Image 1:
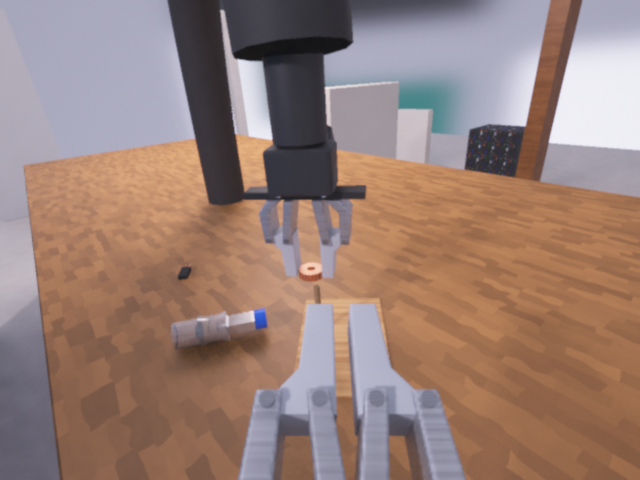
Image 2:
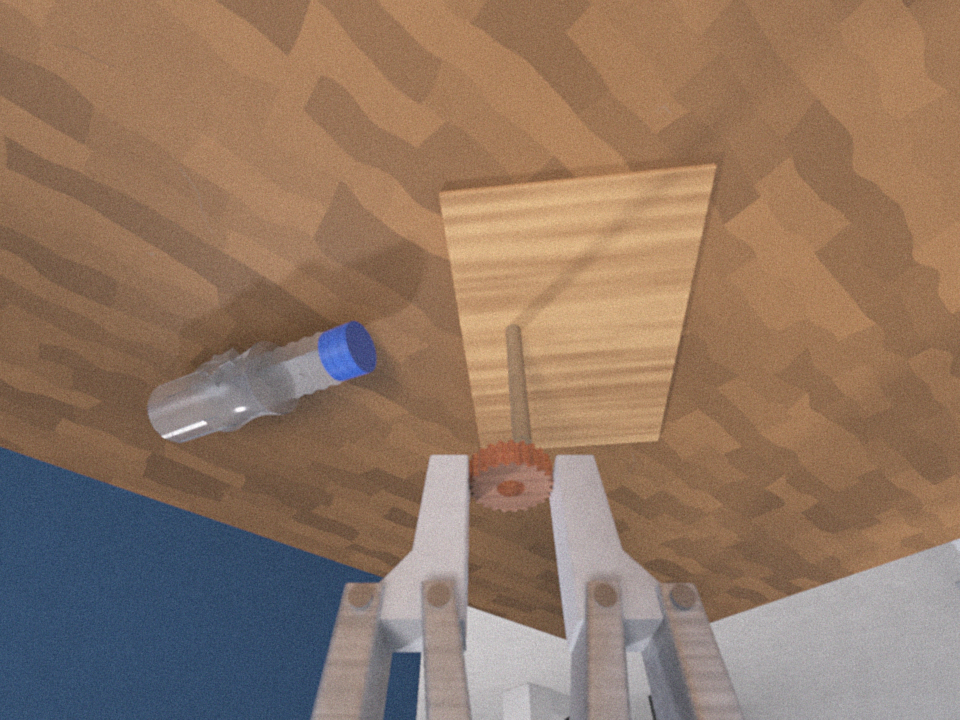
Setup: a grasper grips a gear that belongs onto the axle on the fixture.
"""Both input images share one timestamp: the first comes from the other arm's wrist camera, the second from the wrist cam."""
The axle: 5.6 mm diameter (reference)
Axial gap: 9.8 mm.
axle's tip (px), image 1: (316, 286)
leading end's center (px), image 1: (311, 275)
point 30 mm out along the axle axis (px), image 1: (314, 256)
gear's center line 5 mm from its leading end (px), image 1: (311, 270)
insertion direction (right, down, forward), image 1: [0.06, 0.90, 0.44]
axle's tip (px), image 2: (522, 442)
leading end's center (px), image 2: (509, 466)
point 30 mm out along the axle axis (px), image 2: (530, 541)
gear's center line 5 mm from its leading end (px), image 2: (510, 481)
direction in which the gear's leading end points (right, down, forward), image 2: [0.00, -0.66, 0.75]
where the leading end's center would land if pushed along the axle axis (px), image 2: (508, 437)
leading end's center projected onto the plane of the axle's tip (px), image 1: (312, 284)

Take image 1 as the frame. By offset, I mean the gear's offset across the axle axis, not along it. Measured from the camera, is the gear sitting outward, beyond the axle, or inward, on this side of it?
Outward

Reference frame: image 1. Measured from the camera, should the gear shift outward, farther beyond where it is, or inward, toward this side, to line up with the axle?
Inward

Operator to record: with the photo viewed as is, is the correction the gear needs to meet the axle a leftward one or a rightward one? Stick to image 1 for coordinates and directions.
Rightward

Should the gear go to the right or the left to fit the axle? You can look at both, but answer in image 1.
It should go to the right.

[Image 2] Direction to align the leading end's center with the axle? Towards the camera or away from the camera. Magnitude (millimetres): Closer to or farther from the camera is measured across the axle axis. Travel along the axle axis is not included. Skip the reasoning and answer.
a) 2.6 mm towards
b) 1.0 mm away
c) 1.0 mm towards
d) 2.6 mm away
d

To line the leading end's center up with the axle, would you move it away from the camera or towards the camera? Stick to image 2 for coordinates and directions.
away
